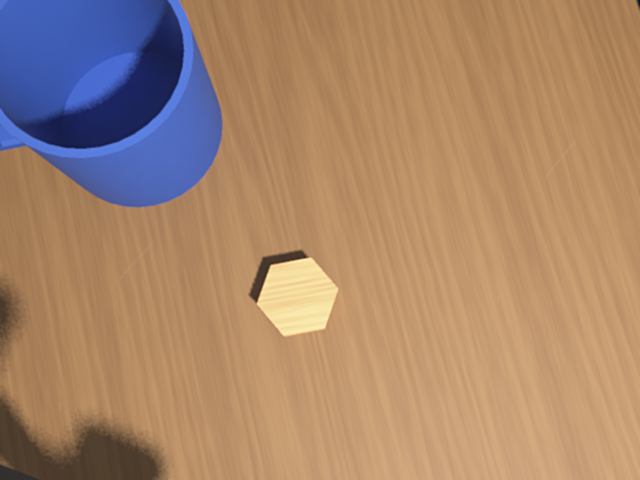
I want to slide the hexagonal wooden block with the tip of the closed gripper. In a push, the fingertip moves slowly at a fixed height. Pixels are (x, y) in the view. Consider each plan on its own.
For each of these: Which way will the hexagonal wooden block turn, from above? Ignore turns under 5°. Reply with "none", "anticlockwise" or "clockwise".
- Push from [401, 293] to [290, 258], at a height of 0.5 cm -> anticlockwise
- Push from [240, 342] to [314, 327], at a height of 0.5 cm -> anticlockwise
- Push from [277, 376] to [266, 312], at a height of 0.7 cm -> clockwise
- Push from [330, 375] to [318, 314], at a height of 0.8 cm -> anticlockwise
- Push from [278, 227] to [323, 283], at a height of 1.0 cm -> clockwise
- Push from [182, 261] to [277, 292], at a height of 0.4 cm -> none
